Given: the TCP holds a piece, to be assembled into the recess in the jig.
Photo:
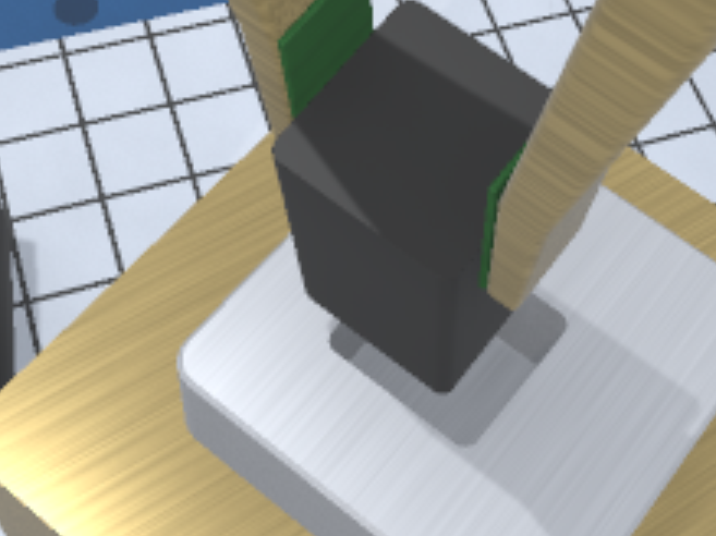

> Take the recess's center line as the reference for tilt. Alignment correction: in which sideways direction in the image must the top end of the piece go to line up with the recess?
Right
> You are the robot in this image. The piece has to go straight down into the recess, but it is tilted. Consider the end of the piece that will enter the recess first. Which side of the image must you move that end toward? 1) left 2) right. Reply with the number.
1
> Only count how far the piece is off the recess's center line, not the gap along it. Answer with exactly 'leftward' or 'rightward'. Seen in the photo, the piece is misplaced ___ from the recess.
leftward
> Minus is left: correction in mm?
5.8 mm
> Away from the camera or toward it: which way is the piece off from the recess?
away
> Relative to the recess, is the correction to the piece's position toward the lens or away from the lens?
Toward the lens
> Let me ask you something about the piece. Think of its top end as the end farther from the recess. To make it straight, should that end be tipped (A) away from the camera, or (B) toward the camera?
A
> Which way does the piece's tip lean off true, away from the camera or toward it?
Away
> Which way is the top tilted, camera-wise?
Toward the camera.
